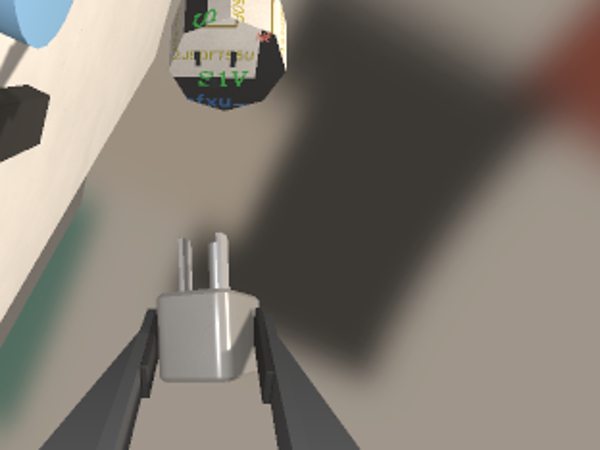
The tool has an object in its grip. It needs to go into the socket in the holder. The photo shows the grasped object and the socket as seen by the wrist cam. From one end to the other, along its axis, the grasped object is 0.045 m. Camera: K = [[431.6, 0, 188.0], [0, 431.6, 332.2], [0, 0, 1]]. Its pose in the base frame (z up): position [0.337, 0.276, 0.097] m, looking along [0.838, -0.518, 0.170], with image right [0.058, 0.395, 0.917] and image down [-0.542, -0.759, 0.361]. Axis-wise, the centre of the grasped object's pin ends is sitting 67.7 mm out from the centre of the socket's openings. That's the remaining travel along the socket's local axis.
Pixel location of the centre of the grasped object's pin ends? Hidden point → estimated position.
[208, 239]
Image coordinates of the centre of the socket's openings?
[215, 70]
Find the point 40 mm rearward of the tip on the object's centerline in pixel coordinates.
[213, 361]
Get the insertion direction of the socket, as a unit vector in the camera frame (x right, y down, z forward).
[0.05, -0.98, 0.19]
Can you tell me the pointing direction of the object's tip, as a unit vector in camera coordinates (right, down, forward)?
[-0.04, -1.00, 0.02]
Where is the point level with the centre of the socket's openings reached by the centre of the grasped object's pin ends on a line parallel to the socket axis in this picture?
[216, 61]
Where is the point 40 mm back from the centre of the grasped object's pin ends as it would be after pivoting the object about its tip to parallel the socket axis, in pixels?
[203, 360]
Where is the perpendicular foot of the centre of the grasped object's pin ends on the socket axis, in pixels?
[207, 244]
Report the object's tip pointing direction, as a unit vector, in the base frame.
[0.55, 0.73, -0.39]
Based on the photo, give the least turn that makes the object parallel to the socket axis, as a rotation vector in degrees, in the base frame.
[3, -7, -8]
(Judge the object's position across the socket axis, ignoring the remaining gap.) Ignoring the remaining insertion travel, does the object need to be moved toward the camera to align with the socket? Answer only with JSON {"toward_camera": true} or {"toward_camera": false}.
{"toward_camera": false}
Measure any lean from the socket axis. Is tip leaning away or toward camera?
toward
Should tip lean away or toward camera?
away
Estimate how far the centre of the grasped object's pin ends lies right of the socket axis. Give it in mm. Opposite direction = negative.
+0.2
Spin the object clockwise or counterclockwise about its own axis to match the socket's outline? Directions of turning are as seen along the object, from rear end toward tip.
Clockwise
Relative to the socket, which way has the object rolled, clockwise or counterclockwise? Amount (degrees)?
Counterclockwise, 22°
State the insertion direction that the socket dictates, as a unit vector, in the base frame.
[0.69, 0.67, -0.28]
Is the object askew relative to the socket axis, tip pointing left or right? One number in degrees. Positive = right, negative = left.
-5
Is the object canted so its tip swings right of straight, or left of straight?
Left
